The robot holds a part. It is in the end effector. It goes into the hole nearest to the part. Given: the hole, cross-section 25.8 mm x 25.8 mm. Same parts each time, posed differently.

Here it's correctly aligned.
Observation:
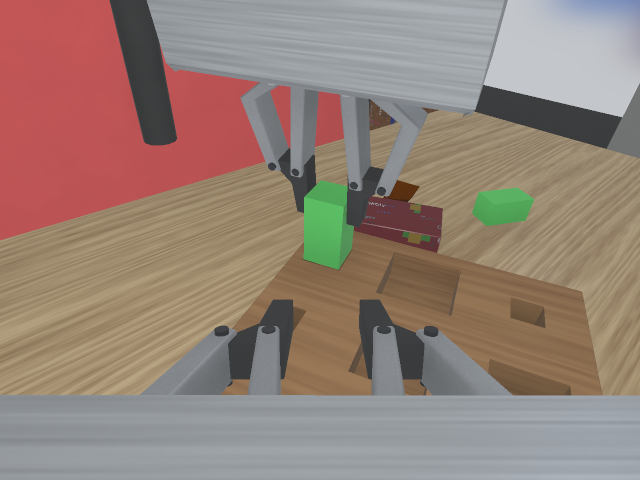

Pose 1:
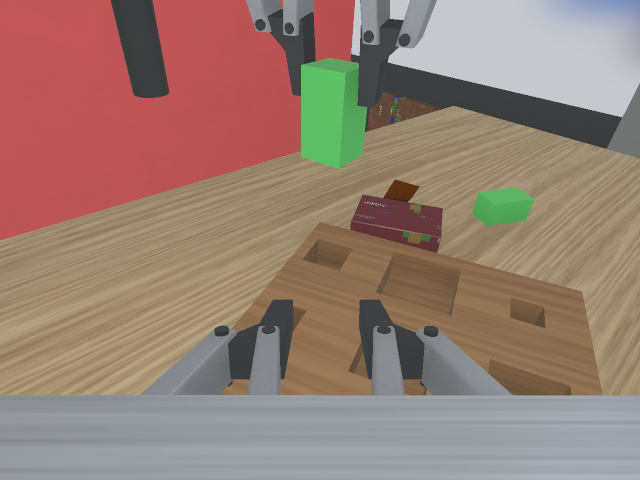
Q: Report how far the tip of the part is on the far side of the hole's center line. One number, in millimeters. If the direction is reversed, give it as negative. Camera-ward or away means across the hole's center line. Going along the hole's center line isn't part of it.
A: -2.2
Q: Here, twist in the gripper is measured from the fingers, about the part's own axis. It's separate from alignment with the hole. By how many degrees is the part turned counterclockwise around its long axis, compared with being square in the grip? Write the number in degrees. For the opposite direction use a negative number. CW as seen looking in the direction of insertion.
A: -10
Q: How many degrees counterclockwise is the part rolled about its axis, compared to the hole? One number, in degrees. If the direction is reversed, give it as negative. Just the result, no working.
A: -11
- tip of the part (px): (332, 155)

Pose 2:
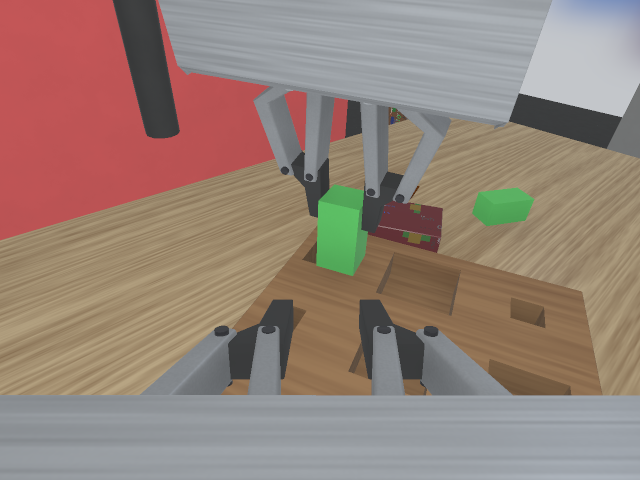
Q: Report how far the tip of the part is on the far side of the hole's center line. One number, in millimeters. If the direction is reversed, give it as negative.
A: -7.3
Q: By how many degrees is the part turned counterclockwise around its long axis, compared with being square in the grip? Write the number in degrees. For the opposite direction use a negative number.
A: 0
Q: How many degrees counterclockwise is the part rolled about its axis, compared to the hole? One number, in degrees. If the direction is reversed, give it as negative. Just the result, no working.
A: 0
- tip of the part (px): (341, 260)
